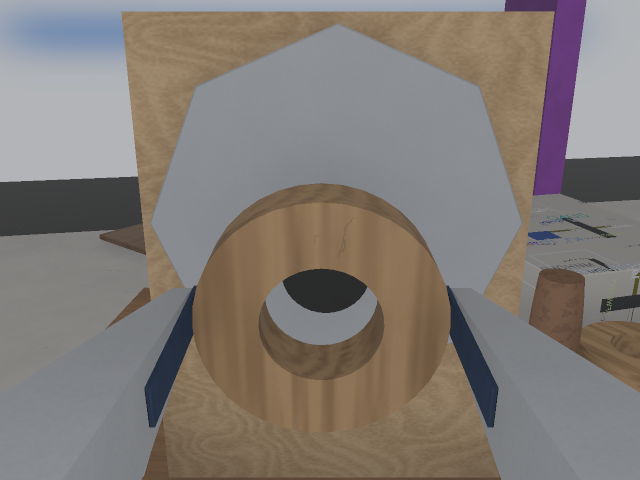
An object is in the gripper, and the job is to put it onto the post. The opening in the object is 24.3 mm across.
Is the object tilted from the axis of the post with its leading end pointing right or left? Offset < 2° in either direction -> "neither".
neither
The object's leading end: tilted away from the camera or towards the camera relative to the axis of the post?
Towards
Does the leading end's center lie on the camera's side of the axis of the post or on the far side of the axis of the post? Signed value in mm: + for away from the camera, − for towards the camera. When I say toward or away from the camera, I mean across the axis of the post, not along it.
2.3
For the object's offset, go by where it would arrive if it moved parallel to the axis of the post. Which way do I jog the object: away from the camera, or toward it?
toward
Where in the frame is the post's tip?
[326, 272]
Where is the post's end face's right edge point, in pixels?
[370, 271]
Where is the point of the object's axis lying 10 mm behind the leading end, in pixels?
[321, 317]
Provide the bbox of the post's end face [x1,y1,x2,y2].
[281, 229, 370, 312]
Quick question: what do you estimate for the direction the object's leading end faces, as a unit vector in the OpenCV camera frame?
[0.00, -0.36, 0.93]
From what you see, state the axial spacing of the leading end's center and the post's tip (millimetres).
8.1
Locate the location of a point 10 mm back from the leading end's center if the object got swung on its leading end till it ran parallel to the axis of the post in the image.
[321, 315]
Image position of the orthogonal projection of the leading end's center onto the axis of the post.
[326, 285]
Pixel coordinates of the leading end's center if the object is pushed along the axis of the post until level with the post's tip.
[321, 281]
